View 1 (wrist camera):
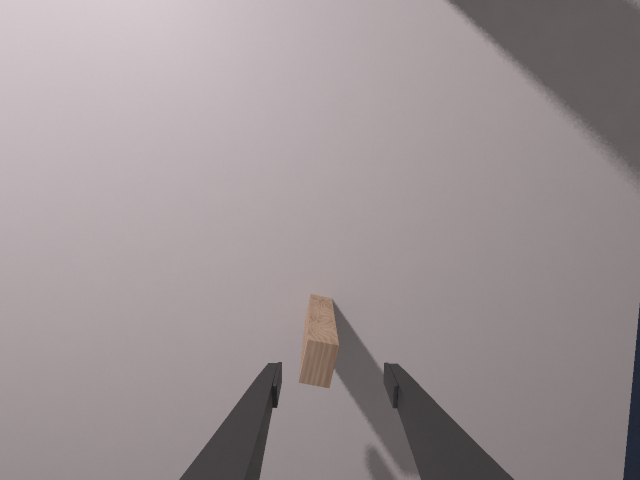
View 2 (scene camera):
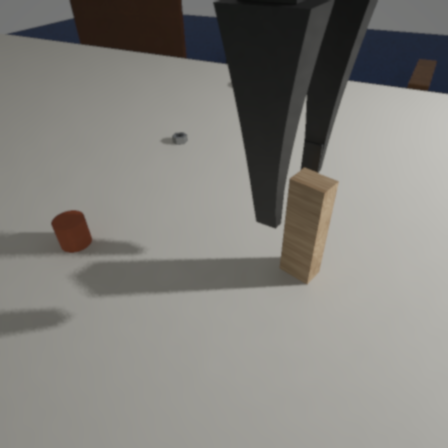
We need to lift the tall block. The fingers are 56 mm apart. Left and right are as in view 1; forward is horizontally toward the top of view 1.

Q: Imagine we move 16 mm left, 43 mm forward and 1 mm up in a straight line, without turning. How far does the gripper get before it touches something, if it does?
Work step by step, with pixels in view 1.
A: Path of the gripper's tip: (332, 372) to (302, 297)
Height above the table: 69 mm to 69 mm
Nothing is in the way.
Answer: All the way
